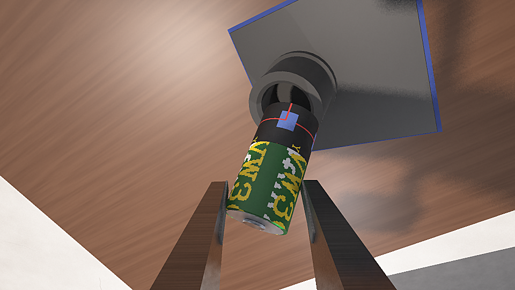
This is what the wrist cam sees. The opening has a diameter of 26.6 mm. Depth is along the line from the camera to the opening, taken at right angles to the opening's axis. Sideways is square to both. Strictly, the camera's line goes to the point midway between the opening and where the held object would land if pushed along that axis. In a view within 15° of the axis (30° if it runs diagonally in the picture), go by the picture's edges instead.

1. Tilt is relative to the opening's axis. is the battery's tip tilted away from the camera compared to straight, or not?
no
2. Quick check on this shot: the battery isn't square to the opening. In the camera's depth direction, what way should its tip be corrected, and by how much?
Away from the camera, 24°
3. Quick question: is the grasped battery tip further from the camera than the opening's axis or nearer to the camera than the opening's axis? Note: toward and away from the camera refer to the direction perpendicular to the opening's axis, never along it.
nearer
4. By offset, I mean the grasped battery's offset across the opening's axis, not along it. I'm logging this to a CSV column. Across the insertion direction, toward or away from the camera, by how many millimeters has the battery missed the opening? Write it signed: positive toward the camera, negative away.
4.2
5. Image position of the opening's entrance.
(284, 109)
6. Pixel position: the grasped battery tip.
(291, 119)
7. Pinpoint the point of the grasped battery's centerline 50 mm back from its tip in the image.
(254, 222)
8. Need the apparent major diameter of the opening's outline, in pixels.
52 px
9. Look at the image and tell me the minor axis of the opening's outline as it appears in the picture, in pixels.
45 px
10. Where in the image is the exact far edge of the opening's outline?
(272, 127)
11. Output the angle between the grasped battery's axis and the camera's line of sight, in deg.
57°
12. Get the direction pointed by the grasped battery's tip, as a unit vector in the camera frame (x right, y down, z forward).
[0.34, -0.83, 0.44]
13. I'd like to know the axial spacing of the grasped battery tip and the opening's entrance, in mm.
11.0 mm
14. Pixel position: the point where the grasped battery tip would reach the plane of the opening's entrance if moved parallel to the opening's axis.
(297, 109)
